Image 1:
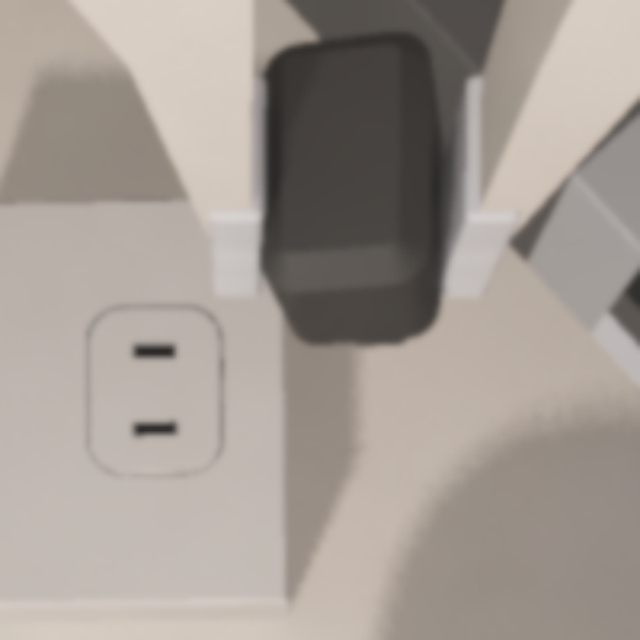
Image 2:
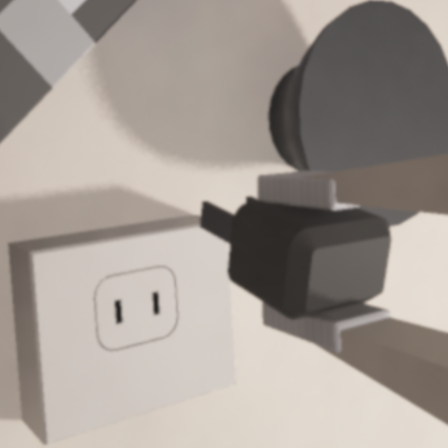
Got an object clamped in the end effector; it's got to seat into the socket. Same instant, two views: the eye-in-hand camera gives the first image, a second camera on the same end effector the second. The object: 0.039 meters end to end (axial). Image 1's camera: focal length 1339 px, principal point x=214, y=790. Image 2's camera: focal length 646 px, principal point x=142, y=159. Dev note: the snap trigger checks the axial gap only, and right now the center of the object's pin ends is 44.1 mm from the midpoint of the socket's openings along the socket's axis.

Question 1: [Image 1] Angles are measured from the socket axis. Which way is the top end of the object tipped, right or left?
It's tipped left.

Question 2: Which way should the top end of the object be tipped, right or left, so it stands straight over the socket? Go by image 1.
It should be tipped right.

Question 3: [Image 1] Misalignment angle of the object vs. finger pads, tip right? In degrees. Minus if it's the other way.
+12.3

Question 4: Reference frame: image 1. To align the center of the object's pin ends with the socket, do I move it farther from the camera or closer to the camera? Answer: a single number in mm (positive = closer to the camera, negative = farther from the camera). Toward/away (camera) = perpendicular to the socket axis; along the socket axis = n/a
-0.4

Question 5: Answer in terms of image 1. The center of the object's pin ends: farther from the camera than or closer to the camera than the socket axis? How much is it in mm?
closer, 0.4 mm

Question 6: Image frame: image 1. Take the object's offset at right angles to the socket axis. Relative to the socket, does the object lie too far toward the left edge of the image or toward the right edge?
It lies too far toward the right edge.
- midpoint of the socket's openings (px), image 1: x=154, y=389
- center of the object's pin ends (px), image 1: x=383, y=292
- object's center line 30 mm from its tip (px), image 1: x=351, y=188
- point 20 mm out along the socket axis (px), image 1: x=145, y=348
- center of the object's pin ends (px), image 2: x=224, y=210
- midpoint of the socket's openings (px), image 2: x=137, y=307
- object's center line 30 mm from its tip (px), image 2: x=316, y=256
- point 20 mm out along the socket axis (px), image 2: x=173, y=323
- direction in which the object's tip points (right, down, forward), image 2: [-0.49, -0.23, 0.84]
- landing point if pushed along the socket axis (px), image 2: x=134, y=197
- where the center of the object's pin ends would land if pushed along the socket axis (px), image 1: x=355, y=396
